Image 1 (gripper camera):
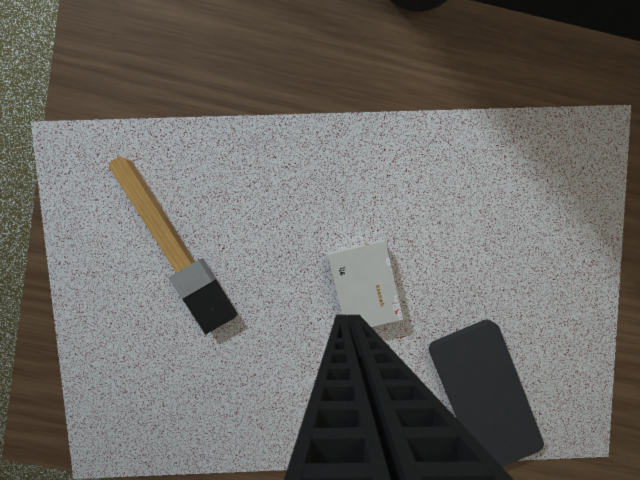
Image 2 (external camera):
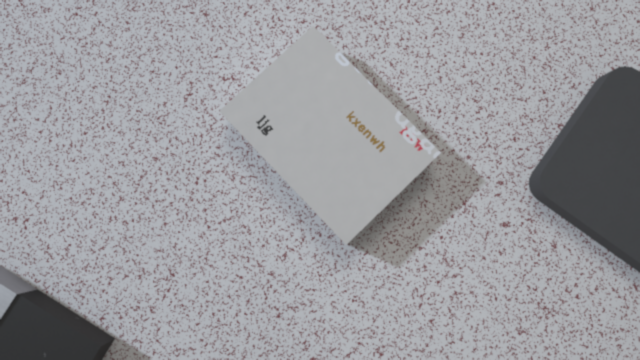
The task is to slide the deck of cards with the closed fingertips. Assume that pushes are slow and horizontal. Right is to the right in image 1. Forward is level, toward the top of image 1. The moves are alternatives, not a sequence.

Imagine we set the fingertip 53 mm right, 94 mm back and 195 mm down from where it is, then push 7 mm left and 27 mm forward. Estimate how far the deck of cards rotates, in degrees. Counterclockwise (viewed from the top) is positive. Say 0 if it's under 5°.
0

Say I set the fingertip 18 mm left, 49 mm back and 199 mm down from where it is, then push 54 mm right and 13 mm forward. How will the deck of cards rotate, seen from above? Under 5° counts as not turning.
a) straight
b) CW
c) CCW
a

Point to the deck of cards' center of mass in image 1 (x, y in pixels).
(364, 285)
